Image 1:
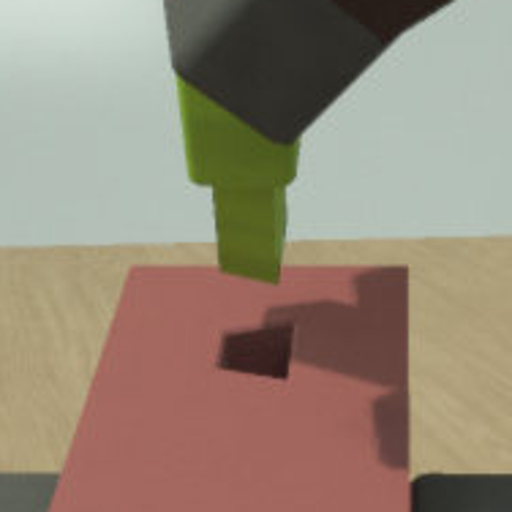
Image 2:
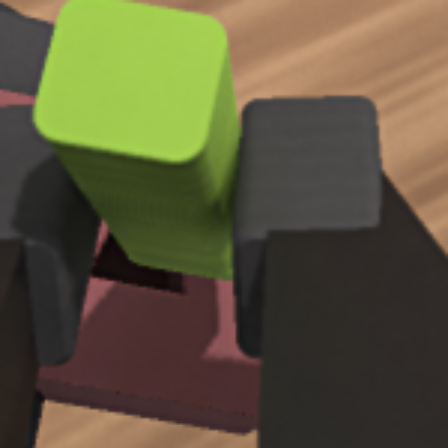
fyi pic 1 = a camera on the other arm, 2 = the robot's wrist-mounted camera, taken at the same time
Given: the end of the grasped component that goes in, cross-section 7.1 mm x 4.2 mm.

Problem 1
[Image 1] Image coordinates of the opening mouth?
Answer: (256, 348)
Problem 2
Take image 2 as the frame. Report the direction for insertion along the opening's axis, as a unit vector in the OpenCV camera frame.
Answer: [-0.22, 0.32, 0.92]
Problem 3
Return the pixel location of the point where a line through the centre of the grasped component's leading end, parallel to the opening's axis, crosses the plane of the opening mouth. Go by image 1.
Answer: (256, 321)
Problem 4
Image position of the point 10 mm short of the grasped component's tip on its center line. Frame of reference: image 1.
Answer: (244, 134)
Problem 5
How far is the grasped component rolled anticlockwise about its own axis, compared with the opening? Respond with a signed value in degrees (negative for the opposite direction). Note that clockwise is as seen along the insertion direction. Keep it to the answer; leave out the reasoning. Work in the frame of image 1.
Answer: -2
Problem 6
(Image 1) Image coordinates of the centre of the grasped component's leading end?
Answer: (253, 253)
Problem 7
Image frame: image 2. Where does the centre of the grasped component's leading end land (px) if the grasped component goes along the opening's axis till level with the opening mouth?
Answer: (189, 260)
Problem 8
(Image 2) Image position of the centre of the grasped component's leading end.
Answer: (197, 247)
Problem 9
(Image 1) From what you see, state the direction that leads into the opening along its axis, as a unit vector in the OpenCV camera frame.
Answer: [0.00, 0.85, 0.52]
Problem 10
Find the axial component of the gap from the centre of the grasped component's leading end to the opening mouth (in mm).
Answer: 5.5
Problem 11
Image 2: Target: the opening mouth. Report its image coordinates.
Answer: (140, 254)
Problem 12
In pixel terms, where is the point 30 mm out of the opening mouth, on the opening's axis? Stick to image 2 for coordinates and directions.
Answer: (186, 169)
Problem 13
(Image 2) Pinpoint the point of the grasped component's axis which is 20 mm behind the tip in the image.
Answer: (172, 183)
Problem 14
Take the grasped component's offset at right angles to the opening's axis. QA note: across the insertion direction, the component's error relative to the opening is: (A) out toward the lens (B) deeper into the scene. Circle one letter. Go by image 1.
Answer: B
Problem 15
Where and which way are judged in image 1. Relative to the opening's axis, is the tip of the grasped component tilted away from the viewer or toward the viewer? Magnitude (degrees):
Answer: 12° away
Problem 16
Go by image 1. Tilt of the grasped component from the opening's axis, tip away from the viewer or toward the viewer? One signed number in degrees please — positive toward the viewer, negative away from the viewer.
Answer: -12
